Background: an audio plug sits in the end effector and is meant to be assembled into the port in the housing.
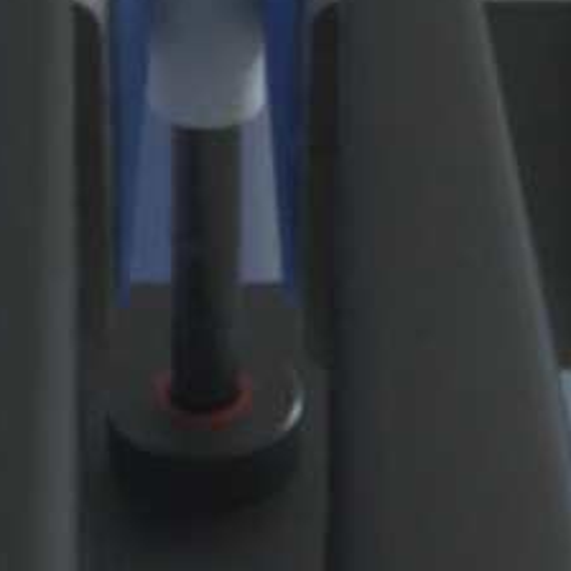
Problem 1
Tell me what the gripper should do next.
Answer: It's lined up and straight, so push it straight in.
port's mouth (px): (203, 391)
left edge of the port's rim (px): (166, 391)
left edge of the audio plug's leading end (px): (181, 389)
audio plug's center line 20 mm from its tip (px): (205, 202)
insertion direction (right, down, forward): [0.01, 0.93, 0.37]
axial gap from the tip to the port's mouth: 0.2 mm
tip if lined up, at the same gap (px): (203, 389)
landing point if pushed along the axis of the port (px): (205, 391)
